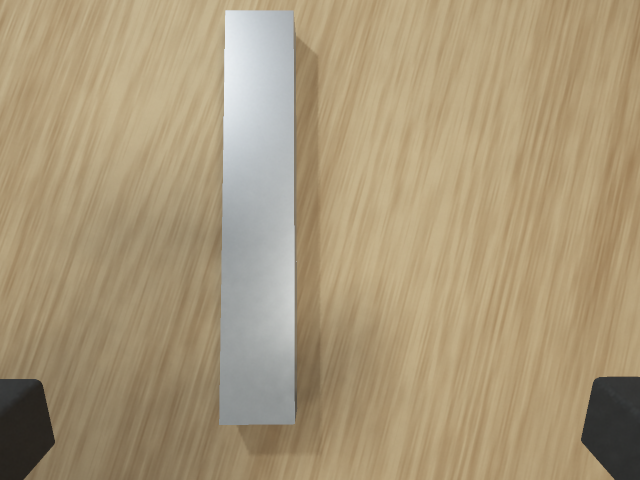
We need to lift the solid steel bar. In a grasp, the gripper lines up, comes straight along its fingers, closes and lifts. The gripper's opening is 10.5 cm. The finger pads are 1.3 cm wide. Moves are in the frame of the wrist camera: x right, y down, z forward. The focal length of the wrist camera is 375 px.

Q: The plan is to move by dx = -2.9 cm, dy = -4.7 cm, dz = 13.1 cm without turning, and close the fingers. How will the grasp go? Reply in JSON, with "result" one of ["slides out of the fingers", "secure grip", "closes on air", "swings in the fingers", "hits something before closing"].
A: {"result": "secure grip"}

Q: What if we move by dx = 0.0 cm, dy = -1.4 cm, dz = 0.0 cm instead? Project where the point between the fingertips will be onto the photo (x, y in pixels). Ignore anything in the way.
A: (318, 341)

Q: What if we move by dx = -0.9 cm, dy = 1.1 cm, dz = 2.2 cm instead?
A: (283, 413)

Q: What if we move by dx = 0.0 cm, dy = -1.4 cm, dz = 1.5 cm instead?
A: (318, 322)

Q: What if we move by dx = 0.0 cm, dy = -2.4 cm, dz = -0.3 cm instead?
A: (318, 292)

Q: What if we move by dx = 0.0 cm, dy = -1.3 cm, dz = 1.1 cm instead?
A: (318, 330)

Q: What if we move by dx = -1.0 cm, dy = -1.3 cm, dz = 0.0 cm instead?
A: (268, 343)
